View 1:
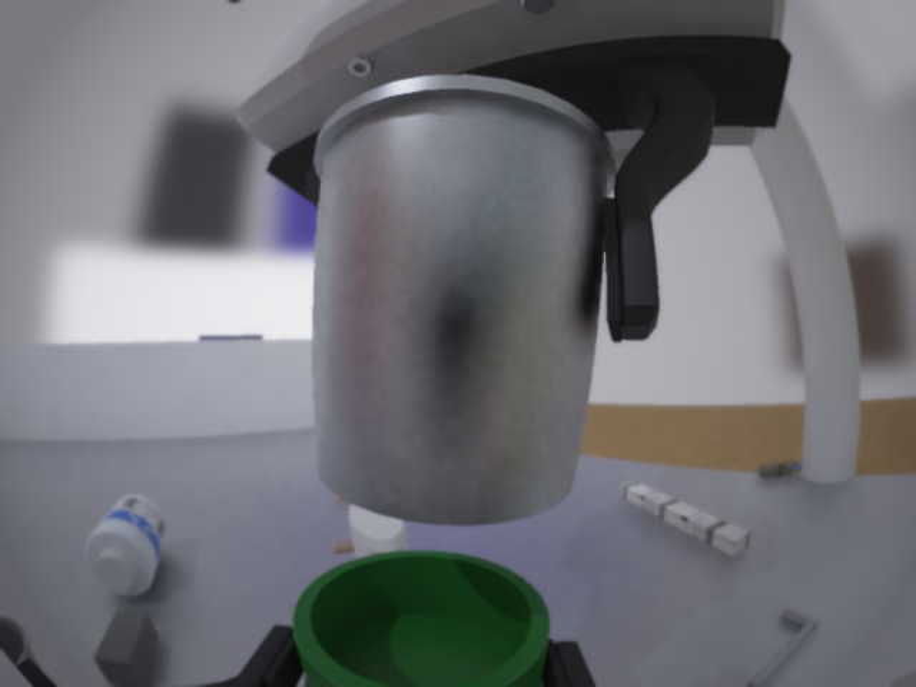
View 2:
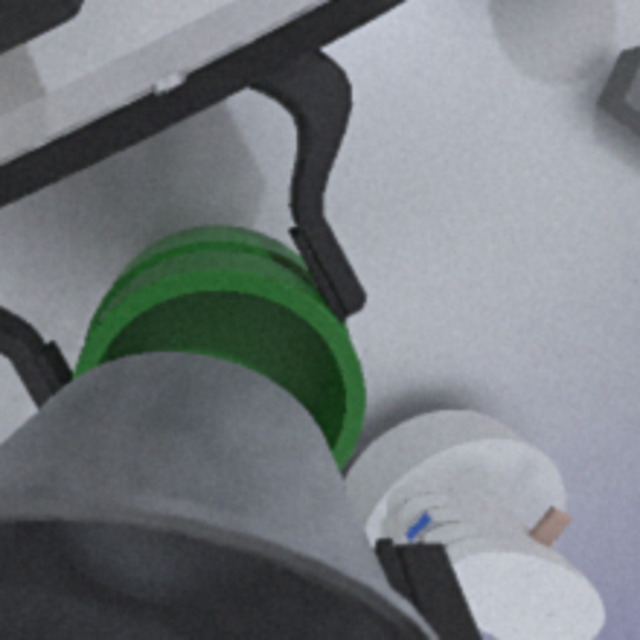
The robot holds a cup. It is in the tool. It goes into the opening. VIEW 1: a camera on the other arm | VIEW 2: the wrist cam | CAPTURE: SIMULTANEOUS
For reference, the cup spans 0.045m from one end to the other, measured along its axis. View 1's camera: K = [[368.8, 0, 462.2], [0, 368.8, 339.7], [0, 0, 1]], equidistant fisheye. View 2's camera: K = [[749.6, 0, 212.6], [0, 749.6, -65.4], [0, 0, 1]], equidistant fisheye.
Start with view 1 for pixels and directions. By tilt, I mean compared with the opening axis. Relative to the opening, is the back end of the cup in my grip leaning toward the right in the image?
Yes
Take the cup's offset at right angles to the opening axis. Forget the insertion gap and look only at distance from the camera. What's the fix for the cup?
Move it away from the camera.
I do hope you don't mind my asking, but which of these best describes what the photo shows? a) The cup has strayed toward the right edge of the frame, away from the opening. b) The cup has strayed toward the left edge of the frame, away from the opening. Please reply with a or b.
a
